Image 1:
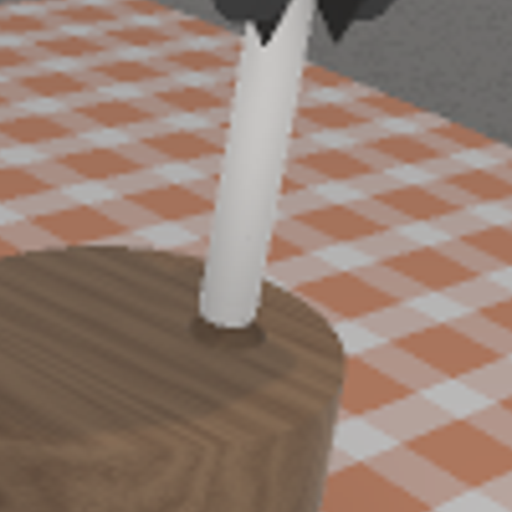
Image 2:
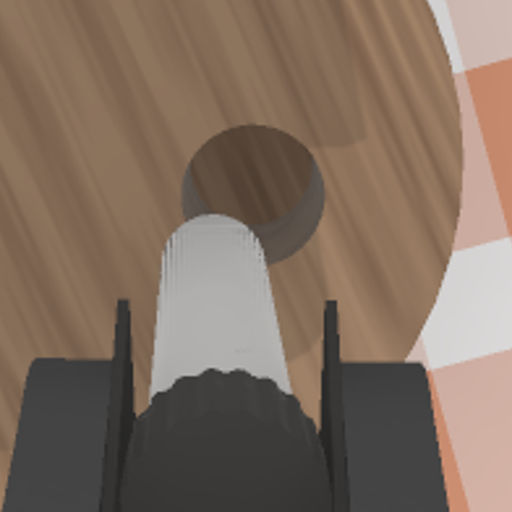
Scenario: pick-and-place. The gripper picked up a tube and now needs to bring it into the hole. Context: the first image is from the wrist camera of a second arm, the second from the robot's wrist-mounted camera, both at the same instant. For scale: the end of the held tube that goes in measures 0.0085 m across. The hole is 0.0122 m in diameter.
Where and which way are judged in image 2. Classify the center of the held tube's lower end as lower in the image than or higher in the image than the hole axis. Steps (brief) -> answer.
Tip at [213, 263], hole at [252, 196]
Gap along the axis ≈ 5.8 mm
Pushed straight in, it lands at [214, 252]
Its miss has a component of 57.2 px toward the bottom of the picture
Scale that way ≈ 11.61 px/mm
Offset = 57.2 / 11.61 = 4.9 mm
Answer: Lower
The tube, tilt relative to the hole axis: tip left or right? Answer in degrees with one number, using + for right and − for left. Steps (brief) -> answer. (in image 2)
Tip at [213, 263]
50 mm back along its center line: [223, 444]
If it were straight, that would be at [198, 402]
The difference has a component of 24.6 px right
At about 18.23 px/mm, that's 24.6 / 18.23 = 1.3 mm
Its back end leans asin(1.3 / 50) = 1° that way, so its tip points left
Answer: -1
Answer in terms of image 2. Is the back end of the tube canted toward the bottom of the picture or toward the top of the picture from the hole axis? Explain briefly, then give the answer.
Tip at [213, 263]
50 mm back along its center line: [223, 444]
If it were straight, that would be at [198, 402]
The difference has a component of 41.6 px toward the bottom of the picture
At about 17.8 px/mm, that's 41.6 / 17.8 = 2.3 mm
Its back end leans asin(2.3 / 50) = 3° that way, so its tip points toward the top of the picture
Answer: Down
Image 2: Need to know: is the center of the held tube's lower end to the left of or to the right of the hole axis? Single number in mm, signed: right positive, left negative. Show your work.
Tip at [213, 263], hole at [252, 196]
Gap along the axis ≈ 5.8 mm
Pushed straight in, it lands at [214, 252]
Its miss has a component of 38.0 px left
Scale that way ≈ 11.74 px/mm
Offset = 38.0 / 11.74 = 3.2 mm
Answer: -3.2
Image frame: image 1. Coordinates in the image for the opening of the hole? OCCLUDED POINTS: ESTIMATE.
[226, 331]
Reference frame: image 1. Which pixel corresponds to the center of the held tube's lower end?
[226, 314]
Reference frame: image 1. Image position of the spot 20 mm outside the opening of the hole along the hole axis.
[242, 210]
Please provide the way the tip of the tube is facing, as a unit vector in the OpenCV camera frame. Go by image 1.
[-0.12, 0.82, 0.56]
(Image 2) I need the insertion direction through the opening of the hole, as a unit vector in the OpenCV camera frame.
[0.08, -0.11, 0.99]
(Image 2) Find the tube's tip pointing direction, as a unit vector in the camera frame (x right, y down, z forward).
[0.05, -0.16, 0.99]
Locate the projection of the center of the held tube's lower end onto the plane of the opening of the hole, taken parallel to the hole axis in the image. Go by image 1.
[221, 348]
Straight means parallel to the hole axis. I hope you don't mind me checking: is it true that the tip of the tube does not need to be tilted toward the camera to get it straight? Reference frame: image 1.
No
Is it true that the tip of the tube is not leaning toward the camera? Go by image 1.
Yes
